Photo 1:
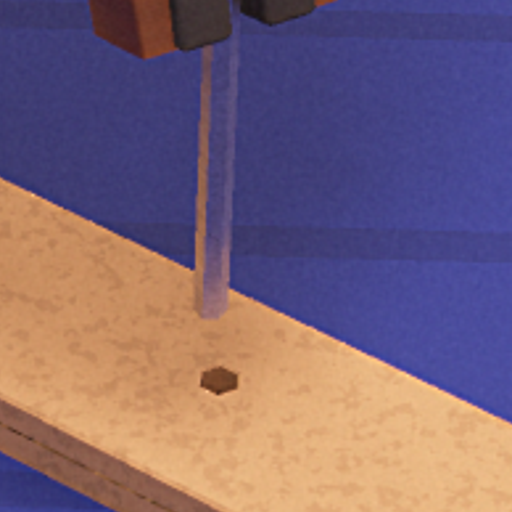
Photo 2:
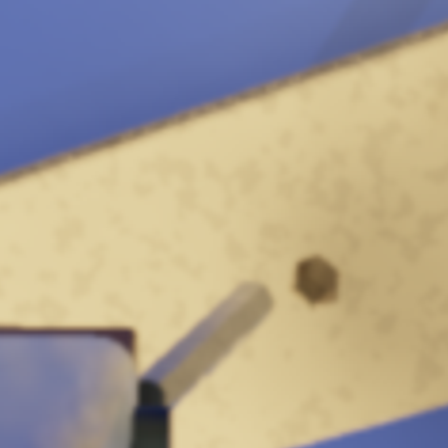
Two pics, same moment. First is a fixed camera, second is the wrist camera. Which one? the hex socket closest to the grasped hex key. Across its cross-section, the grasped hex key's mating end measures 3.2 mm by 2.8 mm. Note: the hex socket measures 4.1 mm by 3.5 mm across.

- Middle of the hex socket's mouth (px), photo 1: [219, 378]
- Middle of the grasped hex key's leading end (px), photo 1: [210, 310]
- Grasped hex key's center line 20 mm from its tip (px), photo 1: [216, 145]
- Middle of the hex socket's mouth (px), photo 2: [315, 281]
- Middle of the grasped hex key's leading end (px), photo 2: [255, 299]
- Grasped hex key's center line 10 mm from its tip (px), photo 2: [203, 348]
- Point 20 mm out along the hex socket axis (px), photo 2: [219, 375]
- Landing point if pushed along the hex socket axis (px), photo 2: [303, 254]
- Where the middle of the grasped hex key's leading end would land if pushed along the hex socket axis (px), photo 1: [207, 392]

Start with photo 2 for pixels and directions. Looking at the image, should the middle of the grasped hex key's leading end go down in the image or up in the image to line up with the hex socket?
Down

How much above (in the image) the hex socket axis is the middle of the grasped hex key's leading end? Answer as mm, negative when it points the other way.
2.0

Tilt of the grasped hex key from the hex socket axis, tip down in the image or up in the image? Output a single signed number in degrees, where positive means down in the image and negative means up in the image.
0

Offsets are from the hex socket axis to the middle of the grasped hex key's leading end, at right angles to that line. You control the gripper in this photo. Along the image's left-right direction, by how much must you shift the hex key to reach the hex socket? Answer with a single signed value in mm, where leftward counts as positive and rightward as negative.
-1.0 mm

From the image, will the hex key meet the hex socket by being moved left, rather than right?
No

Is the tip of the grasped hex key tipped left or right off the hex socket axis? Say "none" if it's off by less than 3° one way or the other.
none
